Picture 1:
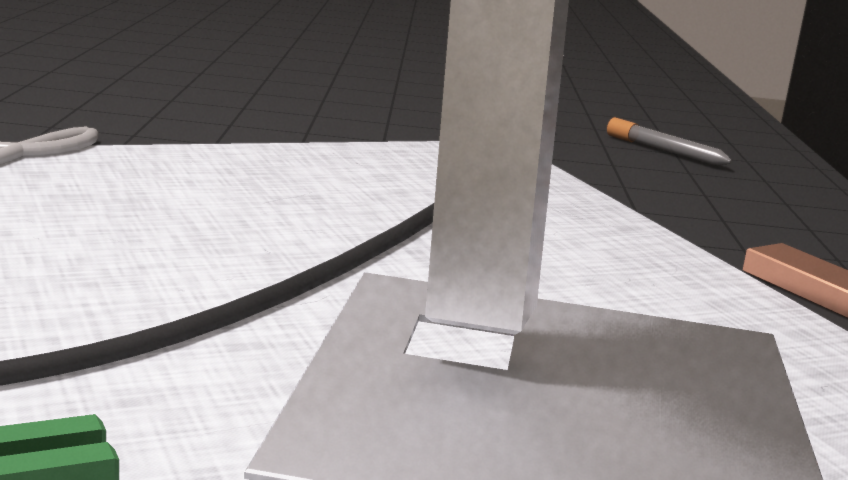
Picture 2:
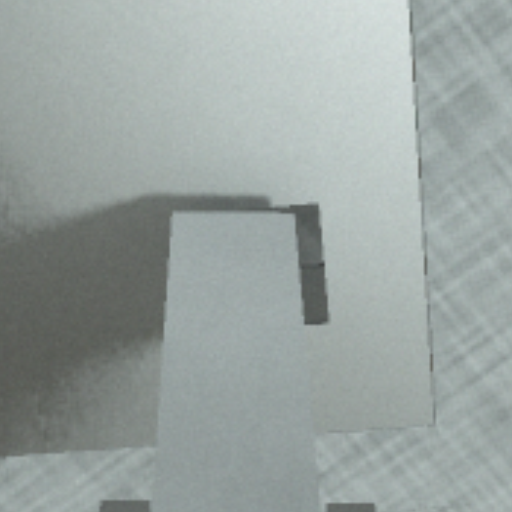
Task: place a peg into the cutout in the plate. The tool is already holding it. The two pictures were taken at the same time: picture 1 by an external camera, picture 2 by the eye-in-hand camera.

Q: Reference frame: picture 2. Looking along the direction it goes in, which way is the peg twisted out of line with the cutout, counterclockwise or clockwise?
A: It's twisted 6° clockwise out of line.
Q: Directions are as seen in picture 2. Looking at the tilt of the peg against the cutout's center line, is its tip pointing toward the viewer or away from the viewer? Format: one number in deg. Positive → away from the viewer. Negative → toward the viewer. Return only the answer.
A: -5
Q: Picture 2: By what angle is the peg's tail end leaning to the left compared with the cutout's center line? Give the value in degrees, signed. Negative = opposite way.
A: -3
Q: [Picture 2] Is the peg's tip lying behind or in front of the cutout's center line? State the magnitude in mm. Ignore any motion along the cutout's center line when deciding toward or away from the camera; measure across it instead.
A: In front, 2.9 mm
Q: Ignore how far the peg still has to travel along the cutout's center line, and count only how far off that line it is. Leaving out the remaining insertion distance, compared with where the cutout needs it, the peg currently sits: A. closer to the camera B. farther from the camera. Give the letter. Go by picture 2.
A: A
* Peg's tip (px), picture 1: (482, 316)
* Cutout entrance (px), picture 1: (461, 340)
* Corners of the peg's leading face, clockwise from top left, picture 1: (451, 300), (529, 311), (515, 334), (432, 321)
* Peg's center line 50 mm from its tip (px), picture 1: (508, 40)
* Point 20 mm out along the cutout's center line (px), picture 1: (473, 240)
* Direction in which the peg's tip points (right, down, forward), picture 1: [-0.08, 0.97, 0.23]
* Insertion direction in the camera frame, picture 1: [-0.10, 0.94, 0.33]
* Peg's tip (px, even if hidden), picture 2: (232, 264)
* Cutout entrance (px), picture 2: (260, 269)
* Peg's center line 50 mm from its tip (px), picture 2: (234, 445)
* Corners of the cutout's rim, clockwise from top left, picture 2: (189, 214), (319, 203), (329, 323), (204, 333)
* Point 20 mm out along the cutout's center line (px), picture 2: (256, 319)
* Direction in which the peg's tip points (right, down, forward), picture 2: [0.00, -0.49, 0.87]
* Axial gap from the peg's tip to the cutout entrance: 7.0 mm
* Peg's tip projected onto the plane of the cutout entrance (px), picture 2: (234, 248)
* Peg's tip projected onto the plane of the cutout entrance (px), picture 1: (477, 351)
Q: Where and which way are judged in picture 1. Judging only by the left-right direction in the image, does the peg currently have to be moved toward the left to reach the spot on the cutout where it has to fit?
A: Yes
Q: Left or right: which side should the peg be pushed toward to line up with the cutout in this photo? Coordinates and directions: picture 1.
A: left
